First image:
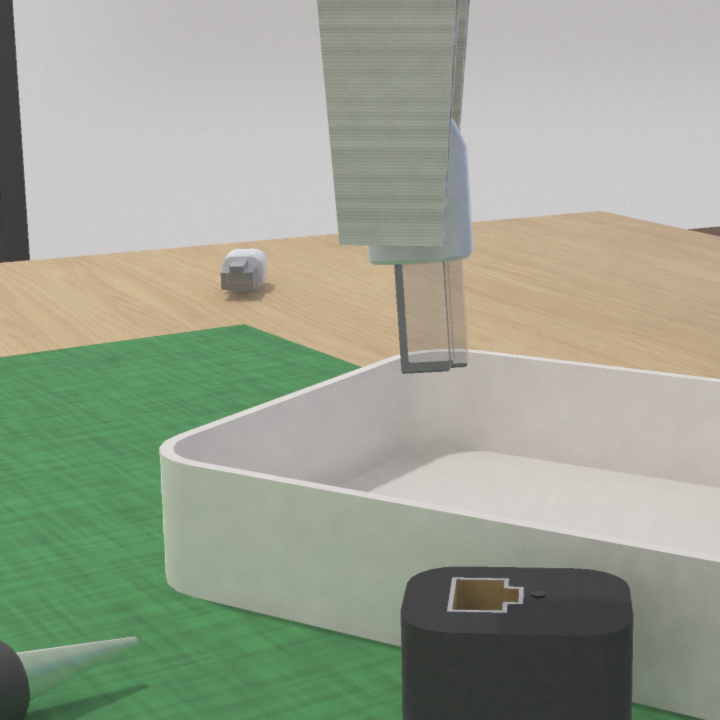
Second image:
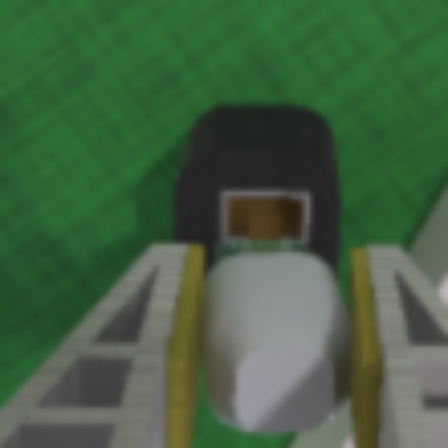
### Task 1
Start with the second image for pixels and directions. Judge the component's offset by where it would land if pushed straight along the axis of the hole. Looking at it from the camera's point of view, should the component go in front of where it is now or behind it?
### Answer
behind
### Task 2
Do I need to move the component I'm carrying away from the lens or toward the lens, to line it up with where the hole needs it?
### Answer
I need to move it away from the lens.
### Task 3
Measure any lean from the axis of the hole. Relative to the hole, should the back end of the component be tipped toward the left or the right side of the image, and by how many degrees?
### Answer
Toward the left side, 5 degrees
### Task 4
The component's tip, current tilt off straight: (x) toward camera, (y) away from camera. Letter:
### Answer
y
